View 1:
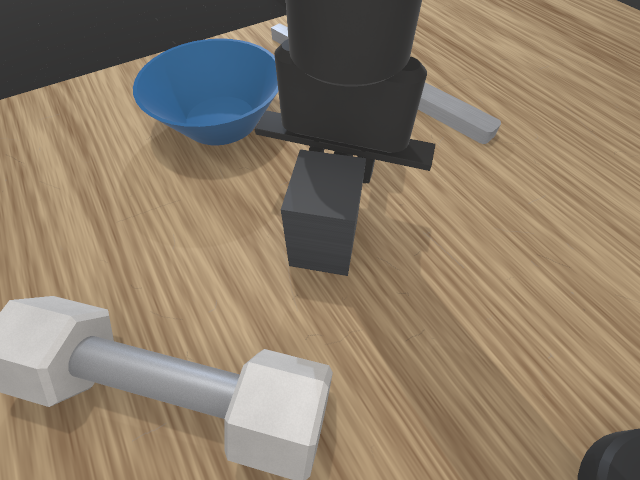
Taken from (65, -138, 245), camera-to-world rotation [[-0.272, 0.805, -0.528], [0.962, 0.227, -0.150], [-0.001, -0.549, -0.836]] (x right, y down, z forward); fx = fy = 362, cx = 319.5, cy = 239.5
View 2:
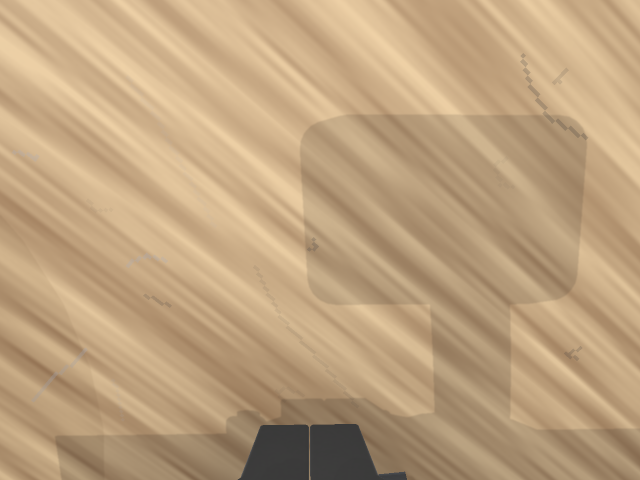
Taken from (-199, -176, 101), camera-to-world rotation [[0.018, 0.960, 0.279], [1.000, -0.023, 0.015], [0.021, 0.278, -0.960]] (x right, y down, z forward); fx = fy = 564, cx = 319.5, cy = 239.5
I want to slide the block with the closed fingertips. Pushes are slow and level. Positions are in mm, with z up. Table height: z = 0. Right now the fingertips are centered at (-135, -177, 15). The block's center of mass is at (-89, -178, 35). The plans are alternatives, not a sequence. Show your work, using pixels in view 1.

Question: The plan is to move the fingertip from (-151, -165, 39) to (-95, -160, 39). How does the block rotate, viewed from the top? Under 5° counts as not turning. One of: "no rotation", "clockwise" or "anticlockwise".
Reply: Center of mass: (325, 215)
Path: (361, 157) to (351, 211)
Looking along the push, its line passes 19 mm left of the center of mass.
Pushing on the left turns it clockwise.
Answer: clockwise

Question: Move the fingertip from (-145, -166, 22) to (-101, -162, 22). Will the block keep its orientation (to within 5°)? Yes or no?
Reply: Center of mass: (325, 215)
Path: (357, 176) to (349, 219)
Looking along the push, its line passes 17 mm left of the center of mass.
Pushing on the left turns it clockwise.
Answer: No
